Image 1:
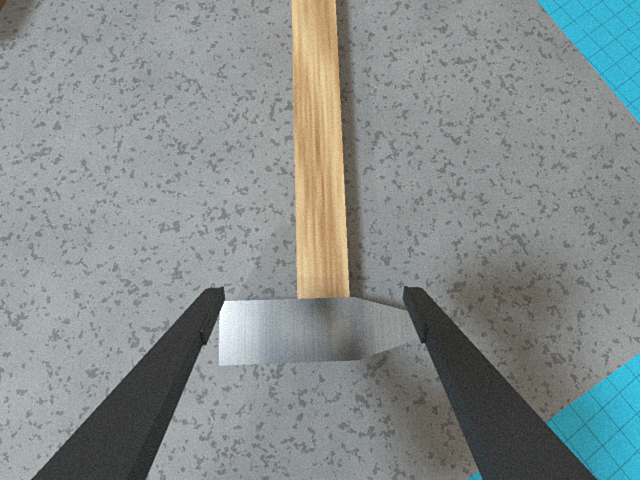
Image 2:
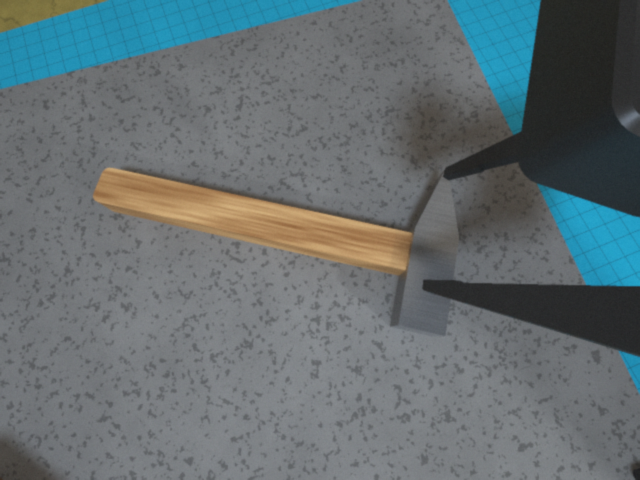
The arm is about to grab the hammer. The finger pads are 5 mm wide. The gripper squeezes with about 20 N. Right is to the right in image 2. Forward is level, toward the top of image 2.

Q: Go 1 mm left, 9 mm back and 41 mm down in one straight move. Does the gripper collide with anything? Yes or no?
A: No
